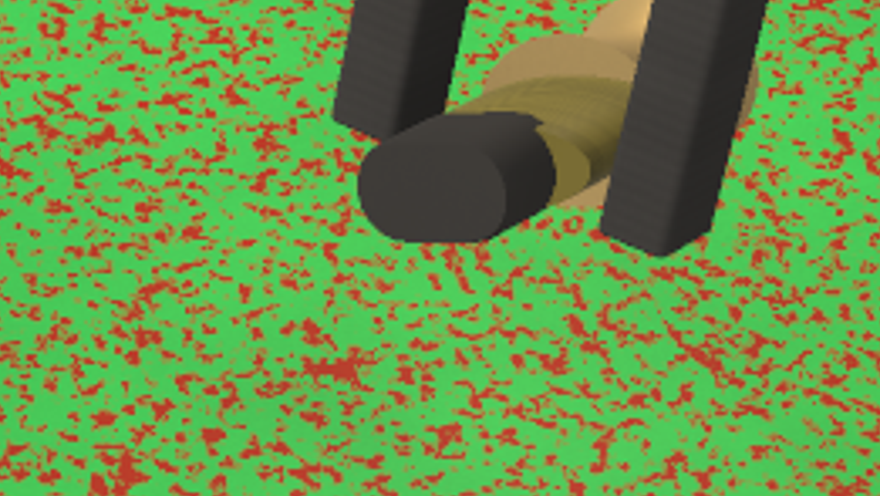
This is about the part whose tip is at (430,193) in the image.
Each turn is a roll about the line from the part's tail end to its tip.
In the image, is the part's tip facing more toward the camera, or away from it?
Toward

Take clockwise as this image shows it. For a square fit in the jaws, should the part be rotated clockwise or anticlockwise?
Clockwise

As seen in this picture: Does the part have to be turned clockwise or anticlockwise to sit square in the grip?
Clockwise
